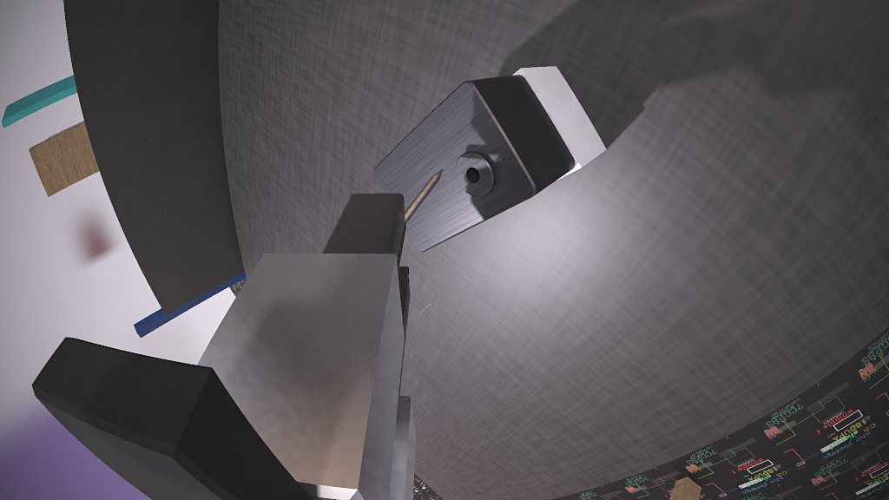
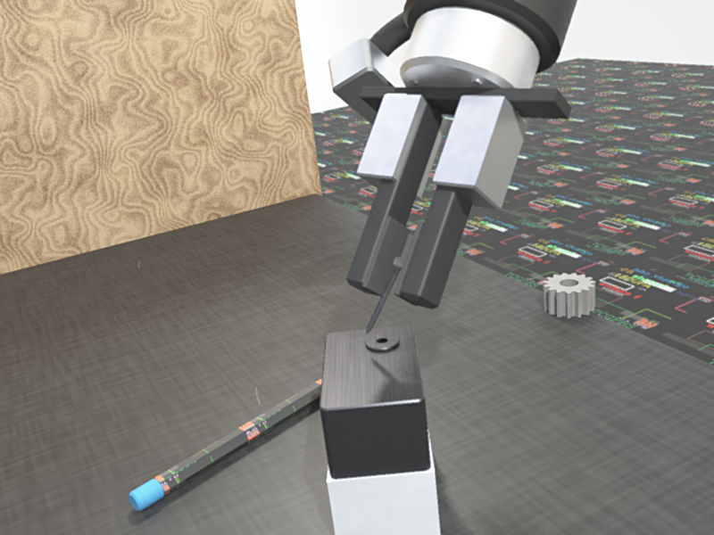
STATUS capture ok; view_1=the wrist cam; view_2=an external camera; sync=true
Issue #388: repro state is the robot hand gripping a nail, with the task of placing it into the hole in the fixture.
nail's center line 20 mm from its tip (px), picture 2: (379, 306)
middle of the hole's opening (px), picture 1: (473, 175)
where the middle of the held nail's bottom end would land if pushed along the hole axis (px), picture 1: (454, 164)
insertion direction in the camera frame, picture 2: [0.11, 0.92, 0.37]
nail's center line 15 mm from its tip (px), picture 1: (417, 202)
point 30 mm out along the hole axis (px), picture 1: (412, 205)
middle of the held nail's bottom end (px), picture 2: (366, 334)
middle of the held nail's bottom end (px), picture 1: (442, 169)
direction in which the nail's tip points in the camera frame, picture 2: [-0.29, 0.68, 0.68]
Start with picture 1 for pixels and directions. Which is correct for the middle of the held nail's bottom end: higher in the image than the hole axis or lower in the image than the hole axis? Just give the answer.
higher
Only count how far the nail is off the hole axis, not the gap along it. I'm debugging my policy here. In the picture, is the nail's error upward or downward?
Upward
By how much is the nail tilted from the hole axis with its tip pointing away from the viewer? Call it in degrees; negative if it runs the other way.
-21.0
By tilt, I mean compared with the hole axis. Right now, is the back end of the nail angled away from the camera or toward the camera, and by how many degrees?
Away from the camera, 21.0 degrees
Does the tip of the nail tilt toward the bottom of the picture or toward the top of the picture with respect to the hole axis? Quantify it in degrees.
up, 25.7 degrees
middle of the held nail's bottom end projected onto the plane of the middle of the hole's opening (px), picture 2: (367, 346)
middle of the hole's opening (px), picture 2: (382, 340)
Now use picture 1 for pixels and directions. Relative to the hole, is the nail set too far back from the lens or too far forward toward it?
Too far back from the lens, 5.5 mm.
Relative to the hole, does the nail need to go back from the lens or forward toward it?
Forward toward the lens, 5.5 mm.
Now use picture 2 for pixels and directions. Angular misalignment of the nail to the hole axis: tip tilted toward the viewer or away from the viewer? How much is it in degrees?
away, 25.0 degrees
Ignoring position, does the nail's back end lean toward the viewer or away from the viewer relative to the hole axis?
toward
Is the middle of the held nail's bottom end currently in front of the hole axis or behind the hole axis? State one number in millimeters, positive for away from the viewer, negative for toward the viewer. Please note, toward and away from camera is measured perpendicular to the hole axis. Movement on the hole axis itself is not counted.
-4.3
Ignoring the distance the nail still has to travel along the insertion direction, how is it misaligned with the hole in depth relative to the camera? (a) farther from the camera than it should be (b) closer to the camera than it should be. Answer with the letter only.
b
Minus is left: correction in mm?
7.0 mm
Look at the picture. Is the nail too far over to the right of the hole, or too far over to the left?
left
